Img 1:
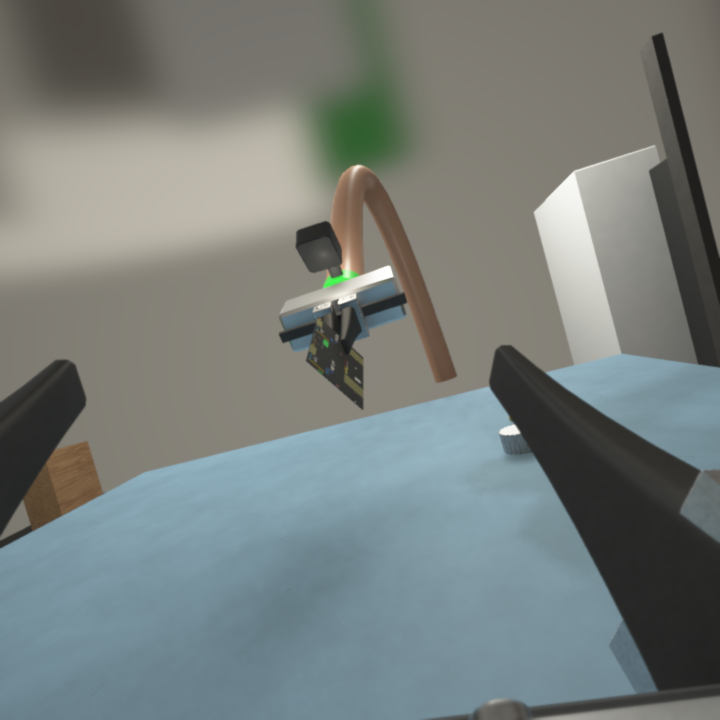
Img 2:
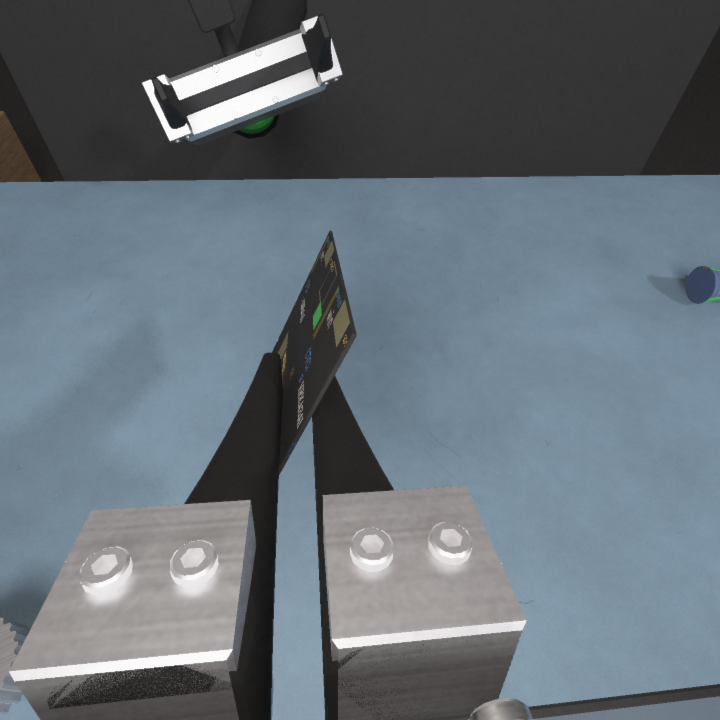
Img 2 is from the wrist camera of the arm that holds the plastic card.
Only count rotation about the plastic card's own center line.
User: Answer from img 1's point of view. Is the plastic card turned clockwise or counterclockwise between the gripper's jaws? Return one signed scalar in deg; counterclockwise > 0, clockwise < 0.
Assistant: +26.2
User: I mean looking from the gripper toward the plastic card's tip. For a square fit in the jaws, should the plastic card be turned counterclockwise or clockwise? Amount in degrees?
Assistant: 26.2 degrees counterclockwise
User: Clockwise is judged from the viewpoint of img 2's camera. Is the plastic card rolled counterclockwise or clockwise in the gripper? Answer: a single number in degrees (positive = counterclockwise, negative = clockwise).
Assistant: -26.2
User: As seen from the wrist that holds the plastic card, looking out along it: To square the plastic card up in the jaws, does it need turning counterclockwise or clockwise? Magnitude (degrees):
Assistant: 26.2 degrees counterclockwise
